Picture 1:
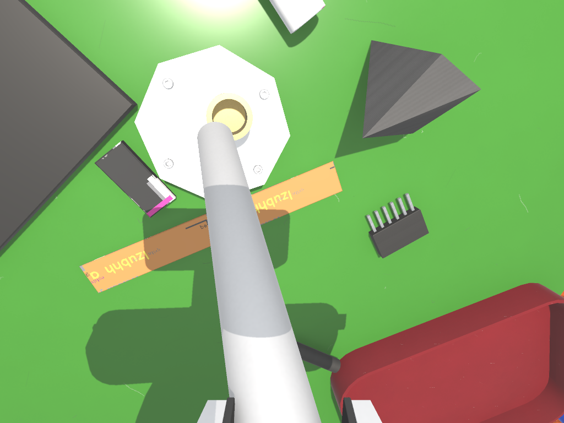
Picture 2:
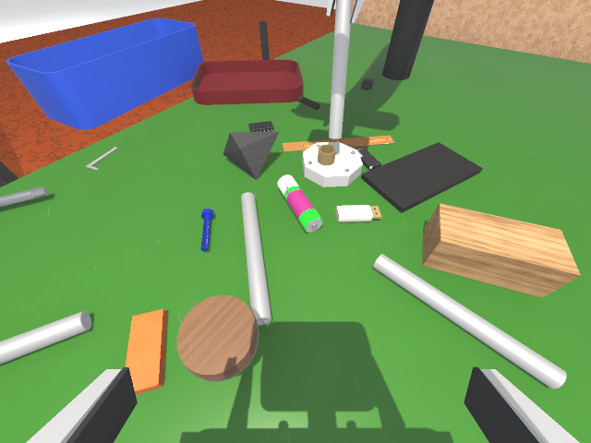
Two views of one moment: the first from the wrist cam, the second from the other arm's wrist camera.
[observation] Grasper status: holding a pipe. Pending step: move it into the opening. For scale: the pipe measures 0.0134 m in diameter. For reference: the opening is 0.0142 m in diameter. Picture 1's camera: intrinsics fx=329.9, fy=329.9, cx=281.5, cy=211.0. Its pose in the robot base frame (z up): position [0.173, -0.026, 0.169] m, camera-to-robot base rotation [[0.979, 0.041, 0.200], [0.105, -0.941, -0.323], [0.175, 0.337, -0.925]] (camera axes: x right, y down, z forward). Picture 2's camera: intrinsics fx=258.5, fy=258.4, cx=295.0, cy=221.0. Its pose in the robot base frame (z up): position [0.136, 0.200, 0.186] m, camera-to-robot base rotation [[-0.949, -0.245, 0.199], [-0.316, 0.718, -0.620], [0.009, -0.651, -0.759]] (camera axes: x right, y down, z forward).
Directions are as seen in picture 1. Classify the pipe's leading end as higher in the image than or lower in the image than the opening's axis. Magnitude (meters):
lower, 0.007 m
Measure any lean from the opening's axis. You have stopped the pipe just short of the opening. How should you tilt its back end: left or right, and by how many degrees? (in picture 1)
Left, 5°
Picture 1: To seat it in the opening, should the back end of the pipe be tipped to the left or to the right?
left
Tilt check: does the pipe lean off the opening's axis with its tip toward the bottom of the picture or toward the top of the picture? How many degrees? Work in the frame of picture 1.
up, 19°
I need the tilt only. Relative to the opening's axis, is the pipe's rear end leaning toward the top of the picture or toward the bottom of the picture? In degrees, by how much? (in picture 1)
down, 19°
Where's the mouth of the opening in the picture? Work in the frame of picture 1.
x=229, y=117
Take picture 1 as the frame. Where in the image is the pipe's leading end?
x=215, y=138
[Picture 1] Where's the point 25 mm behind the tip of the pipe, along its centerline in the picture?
x=222, y=173
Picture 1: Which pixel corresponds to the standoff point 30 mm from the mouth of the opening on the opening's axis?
x=232, y=124
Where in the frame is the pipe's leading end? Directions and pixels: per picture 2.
x=335, y=137
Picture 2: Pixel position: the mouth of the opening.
x=327, y=149
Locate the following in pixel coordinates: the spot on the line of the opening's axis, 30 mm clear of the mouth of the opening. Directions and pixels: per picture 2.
x=330, y=122
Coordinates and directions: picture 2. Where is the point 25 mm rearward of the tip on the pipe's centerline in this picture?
x=336, y=111
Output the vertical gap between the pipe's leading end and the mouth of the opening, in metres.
0.011 m
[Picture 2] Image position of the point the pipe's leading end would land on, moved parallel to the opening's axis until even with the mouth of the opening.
x=333, y=146
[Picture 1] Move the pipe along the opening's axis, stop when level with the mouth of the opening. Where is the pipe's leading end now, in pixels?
x=215, y=134
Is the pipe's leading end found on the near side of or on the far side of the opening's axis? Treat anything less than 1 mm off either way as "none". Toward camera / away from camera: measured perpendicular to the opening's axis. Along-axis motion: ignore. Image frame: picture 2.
far side
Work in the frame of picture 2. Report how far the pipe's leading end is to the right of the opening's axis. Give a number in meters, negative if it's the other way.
0.006
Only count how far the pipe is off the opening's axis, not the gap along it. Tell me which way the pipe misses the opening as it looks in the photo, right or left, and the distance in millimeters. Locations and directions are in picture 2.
Right, 6 millimeters
